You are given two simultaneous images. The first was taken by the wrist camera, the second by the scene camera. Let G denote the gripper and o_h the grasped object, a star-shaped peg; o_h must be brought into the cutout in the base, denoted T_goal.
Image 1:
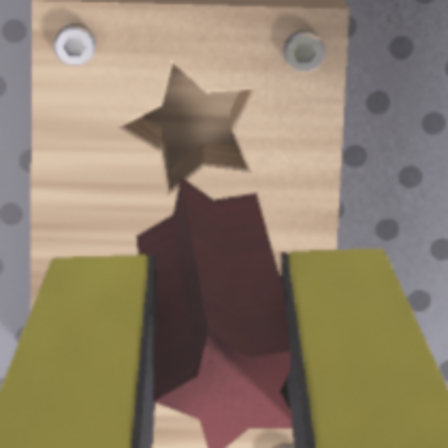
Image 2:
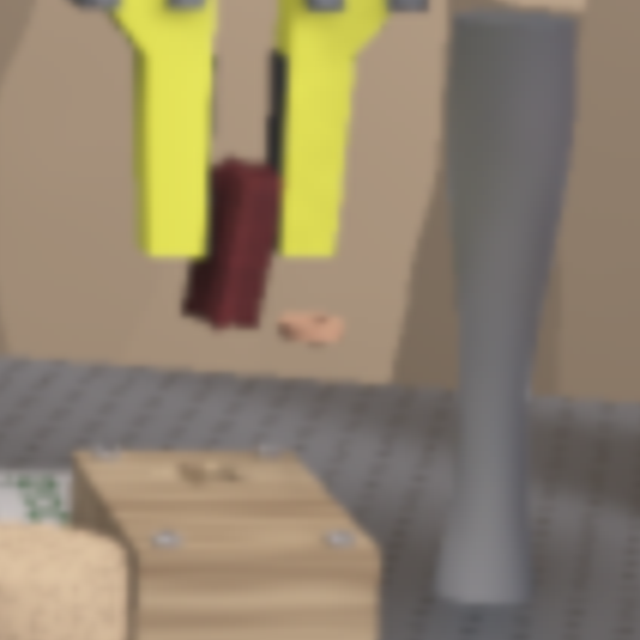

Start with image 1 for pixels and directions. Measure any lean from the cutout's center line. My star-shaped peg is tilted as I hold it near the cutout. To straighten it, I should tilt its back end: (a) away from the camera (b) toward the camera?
b

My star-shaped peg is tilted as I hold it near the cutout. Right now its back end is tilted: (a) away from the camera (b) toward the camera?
a

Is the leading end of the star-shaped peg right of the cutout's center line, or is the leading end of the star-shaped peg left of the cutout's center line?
right

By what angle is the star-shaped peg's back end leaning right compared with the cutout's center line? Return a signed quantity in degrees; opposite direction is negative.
6.0

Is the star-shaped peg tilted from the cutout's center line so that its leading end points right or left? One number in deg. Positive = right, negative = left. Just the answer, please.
-6.0

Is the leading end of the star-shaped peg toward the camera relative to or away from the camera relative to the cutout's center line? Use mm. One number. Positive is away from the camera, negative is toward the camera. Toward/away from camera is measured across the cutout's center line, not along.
2

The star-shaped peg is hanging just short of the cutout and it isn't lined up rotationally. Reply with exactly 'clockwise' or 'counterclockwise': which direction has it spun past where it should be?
counterclockwise

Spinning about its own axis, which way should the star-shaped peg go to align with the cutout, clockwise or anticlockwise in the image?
It should go clockwise.
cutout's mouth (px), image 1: (192,128)
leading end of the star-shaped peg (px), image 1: (203,230)
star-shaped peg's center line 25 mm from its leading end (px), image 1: (231,377)
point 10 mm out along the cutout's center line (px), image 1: (192,155)
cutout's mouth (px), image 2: (202,473)
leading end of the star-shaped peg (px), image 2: (219,318)
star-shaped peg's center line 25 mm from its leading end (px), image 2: (245,182)
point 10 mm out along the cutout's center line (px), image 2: (205,417)
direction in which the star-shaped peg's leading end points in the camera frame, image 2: [-0.17, 0.94, 0.29]
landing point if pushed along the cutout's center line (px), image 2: (212,476)
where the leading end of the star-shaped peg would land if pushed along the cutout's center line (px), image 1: (203,144)

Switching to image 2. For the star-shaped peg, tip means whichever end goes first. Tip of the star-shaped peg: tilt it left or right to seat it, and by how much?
Right by 7.8°

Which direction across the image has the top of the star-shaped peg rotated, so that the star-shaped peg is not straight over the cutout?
Right
